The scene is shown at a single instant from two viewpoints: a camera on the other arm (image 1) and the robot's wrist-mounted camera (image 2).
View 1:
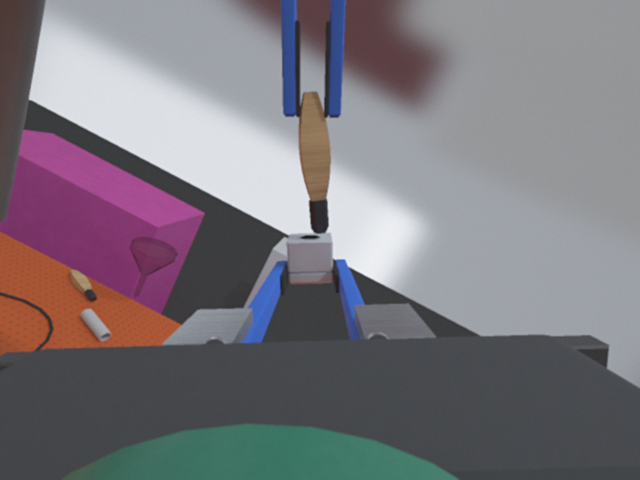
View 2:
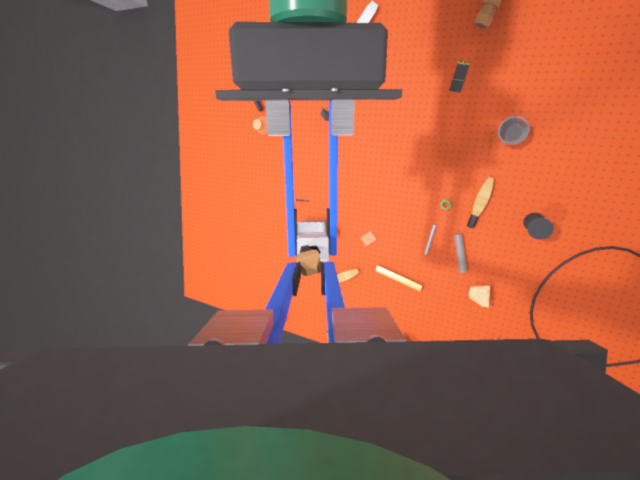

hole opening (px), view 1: (310, 237)
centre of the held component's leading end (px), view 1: (320, 232)
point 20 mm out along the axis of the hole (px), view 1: (308, 201)
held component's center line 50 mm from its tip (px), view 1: (313, 137)
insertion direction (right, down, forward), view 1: [0.03, 0.97, 0.24]
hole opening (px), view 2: (313, 252)
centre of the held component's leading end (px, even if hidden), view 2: (305, 250)
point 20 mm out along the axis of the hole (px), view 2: (314, 259)
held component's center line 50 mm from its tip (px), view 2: (309, 263)
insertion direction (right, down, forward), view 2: [-0.05, -0.23, 0.97]
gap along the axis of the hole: 3 mm
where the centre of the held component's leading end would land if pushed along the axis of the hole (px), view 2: (305, 249)
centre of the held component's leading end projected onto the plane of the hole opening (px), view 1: (320, 237)
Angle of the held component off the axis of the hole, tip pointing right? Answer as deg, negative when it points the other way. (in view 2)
-2
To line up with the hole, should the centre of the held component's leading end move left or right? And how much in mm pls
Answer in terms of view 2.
right, 6 mm
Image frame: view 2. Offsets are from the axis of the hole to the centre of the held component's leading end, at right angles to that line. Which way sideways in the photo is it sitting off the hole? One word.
left
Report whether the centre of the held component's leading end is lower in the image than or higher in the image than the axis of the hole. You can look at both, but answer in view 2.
higher
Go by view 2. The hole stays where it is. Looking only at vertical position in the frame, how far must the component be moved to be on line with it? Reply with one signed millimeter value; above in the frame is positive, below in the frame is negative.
-2 mm
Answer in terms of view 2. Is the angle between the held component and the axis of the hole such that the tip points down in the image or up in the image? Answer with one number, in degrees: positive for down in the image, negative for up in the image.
5
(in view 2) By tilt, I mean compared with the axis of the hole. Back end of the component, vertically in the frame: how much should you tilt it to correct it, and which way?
5°, down
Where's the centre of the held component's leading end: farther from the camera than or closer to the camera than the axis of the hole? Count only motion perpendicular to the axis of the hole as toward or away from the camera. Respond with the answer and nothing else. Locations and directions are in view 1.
closer
